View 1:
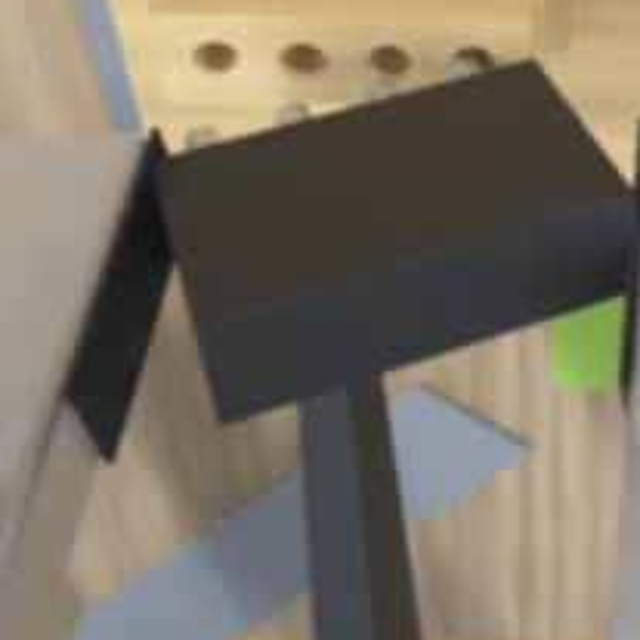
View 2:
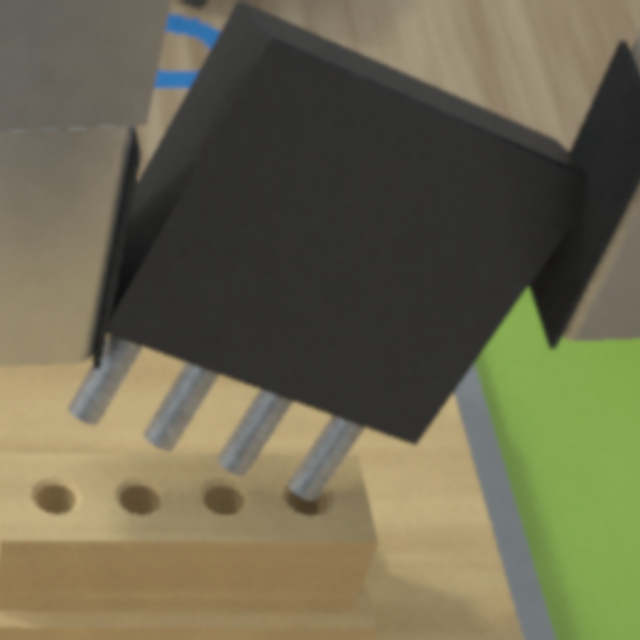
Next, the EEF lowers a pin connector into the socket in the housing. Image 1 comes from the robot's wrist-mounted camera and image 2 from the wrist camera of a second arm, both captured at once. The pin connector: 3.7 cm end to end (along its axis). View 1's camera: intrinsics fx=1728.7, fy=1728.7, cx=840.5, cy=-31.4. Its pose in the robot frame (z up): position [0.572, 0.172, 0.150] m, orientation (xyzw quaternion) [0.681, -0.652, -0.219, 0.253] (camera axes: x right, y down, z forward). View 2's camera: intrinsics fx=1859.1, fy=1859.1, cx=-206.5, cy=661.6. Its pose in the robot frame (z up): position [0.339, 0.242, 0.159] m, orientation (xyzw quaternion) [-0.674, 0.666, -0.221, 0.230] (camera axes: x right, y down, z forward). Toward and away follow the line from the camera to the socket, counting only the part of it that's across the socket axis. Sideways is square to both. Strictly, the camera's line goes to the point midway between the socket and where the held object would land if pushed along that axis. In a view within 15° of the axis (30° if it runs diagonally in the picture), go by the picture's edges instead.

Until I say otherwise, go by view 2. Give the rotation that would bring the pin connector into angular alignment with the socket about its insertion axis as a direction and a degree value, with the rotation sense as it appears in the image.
clockwise 3 deg
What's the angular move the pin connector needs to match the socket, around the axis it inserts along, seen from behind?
3 degrees clockwise
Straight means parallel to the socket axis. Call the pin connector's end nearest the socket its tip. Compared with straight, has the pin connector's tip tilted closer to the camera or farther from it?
Closer to the camera.
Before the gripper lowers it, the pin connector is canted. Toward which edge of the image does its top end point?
Right
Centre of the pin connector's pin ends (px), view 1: (337, 105)
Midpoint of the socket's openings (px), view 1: (347, 63)
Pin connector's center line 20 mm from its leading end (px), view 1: (385, 204)
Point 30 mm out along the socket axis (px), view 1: (276, 310)
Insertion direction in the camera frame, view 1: [-0.03, -0.63, 0.78]
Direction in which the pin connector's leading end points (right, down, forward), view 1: [-0.44, -0.34, 0.83]
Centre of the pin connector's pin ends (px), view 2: (195, 453)
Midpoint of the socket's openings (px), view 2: (182, 496)
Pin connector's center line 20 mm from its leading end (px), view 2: (311, 267)
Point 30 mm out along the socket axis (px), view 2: (239, 251)
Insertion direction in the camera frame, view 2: [0.01, 0.61, 0.80]
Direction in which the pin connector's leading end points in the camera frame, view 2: [-0.39, 0.75, 0.53]
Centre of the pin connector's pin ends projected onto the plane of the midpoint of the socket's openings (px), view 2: (185, 496)
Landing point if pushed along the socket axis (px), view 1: (349, 63)
